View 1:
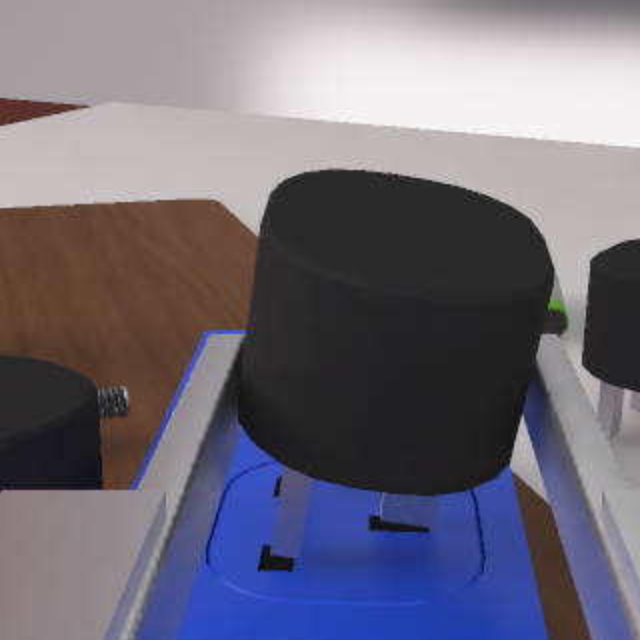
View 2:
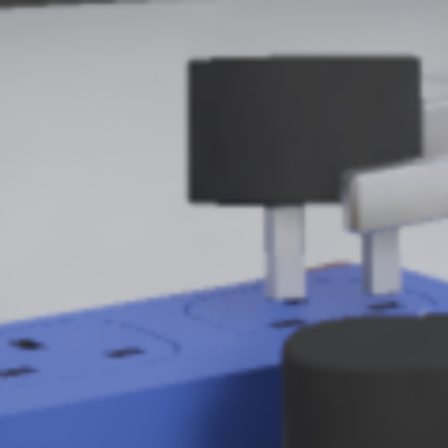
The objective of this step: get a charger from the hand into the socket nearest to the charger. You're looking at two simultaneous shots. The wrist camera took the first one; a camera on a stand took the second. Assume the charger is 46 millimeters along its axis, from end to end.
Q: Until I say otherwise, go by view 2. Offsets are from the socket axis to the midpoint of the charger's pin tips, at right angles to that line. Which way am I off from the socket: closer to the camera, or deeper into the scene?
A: Deeper into the scene.
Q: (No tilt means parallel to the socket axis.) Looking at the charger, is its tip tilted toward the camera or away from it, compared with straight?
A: toward
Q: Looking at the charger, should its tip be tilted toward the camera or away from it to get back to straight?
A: away
